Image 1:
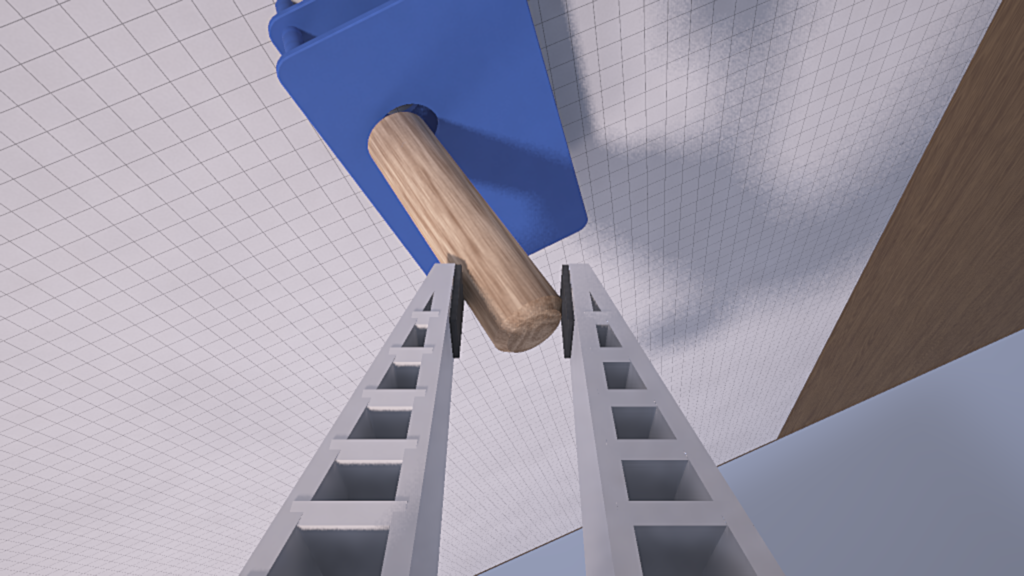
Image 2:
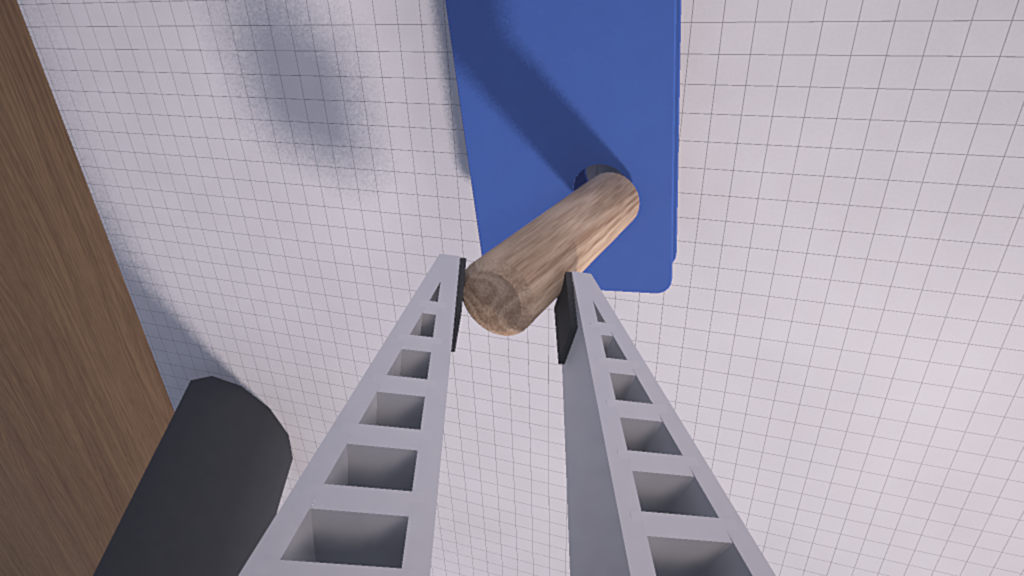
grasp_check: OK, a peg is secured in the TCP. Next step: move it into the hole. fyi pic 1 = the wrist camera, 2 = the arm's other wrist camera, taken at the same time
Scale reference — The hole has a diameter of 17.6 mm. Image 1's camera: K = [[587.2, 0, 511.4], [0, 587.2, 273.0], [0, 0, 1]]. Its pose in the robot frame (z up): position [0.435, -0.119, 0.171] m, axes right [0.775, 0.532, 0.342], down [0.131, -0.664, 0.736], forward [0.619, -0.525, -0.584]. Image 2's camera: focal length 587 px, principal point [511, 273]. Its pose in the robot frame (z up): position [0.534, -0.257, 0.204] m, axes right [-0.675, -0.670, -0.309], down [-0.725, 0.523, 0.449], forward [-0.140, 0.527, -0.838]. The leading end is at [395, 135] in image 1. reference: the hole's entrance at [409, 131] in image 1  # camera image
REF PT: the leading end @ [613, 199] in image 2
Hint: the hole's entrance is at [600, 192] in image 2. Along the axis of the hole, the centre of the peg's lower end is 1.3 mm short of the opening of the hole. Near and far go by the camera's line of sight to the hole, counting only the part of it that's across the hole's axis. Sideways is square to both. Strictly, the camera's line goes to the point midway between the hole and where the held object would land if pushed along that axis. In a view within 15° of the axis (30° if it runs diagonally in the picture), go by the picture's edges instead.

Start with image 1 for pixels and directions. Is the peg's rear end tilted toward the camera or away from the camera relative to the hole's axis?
Away
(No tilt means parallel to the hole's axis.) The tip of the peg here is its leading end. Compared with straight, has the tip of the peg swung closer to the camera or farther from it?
closer
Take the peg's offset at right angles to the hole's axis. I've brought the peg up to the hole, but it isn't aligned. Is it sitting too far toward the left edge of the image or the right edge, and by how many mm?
The left edge, 4.1 mm
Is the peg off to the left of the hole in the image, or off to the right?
It's off to the left.
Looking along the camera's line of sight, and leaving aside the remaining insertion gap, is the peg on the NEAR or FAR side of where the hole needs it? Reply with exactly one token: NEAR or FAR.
NEAR
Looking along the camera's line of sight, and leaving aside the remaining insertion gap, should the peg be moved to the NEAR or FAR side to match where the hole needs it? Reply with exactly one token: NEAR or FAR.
FAR
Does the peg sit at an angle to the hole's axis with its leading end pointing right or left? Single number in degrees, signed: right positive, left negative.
-10
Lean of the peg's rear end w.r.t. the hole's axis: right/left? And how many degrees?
Right, 10 degrees
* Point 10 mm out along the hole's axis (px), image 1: [418, 152]
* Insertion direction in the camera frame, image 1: [-0.34, -0.74, 0.58]
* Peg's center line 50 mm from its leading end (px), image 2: [542, 259]
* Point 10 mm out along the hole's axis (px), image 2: [594, 203]
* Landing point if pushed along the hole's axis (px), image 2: [613, 197]
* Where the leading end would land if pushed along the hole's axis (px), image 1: [394, 132]
